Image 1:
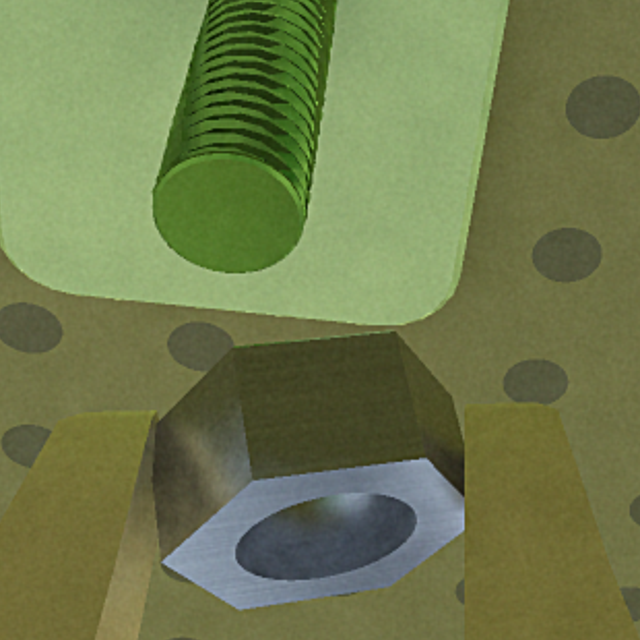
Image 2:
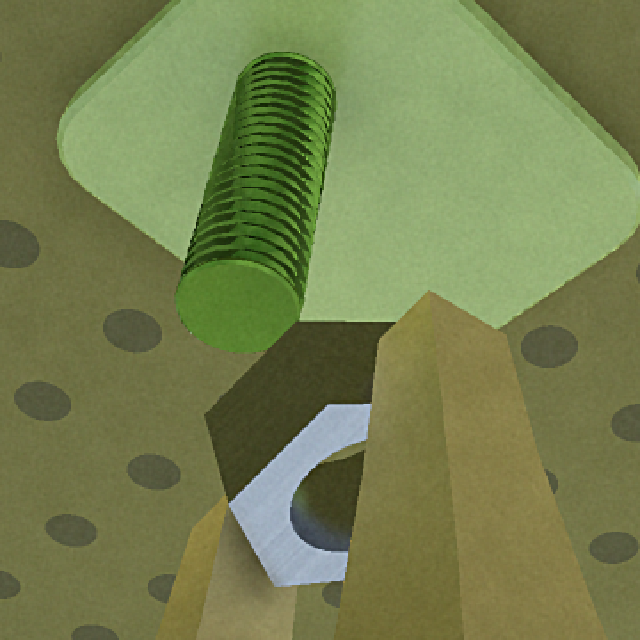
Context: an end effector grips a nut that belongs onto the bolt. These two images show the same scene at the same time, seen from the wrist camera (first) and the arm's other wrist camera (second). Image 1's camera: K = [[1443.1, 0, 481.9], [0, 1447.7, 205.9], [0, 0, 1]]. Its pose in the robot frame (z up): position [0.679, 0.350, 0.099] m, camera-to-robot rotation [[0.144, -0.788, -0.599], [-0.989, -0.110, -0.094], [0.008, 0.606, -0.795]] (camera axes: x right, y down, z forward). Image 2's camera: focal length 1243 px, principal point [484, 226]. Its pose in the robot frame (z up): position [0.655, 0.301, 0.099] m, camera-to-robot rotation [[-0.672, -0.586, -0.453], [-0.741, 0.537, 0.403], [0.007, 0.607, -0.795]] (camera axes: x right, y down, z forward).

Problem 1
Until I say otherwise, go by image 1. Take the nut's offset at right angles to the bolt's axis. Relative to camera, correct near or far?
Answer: Near
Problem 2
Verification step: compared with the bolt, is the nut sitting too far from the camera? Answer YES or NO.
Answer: YES
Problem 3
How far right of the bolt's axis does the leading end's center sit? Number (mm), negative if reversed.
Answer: 6.5
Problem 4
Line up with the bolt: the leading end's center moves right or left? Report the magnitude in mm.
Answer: Left, 6.5 mm
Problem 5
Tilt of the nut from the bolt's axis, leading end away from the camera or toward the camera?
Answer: Toward
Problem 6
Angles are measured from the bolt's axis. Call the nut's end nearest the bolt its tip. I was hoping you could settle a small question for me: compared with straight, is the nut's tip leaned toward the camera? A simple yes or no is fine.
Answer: Yes
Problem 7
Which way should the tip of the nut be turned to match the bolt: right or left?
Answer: Right
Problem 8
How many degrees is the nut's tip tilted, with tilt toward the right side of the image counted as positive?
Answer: -16.0°
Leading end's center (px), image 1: [303, 409]
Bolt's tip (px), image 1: [228, 217]
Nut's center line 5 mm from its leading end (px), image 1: [316, 483]
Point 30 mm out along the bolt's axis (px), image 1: [143, 612]
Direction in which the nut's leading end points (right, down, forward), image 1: [-0.23, -0.78, 0.59]
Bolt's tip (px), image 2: [237, 309]
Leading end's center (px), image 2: [334, 408]
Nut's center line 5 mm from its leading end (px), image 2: [353, 458]
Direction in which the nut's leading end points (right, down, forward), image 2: [-0.35, -0.56, 0.75]
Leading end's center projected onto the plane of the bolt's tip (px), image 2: [346, 310]
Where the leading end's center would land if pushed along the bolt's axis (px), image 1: [317, 295]
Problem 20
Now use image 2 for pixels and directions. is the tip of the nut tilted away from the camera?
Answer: yes
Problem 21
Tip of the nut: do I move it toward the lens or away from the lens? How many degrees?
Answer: Toward the lens, 5.1°
